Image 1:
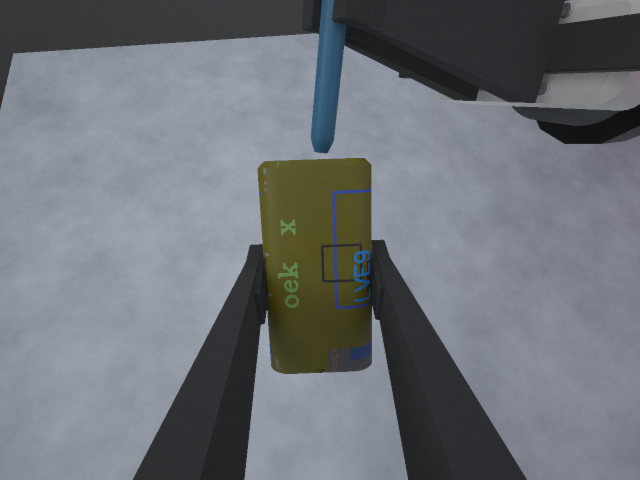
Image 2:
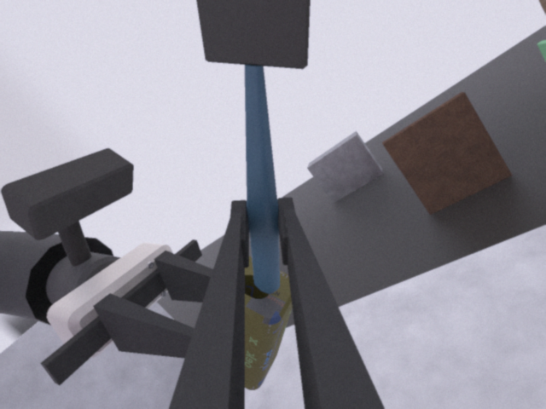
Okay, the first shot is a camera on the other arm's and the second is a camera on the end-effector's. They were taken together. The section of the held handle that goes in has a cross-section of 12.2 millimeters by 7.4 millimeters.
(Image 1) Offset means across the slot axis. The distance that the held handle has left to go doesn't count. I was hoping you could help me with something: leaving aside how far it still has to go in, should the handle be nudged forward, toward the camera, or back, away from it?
forward

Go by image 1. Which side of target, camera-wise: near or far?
Far.

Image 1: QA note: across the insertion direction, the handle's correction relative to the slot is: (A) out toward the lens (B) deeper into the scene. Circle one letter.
A

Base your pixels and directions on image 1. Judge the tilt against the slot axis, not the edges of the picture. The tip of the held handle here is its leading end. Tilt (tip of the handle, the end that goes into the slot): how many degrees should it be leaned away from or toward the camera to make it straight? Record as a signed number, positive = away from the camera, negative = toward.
-8.5°

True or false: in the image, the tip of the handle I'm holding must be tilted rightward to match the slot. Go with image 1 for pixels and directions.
True

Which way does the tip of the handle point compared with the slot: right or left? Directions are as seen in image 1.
Left

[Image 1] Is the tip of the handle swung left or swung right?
It's swung left.
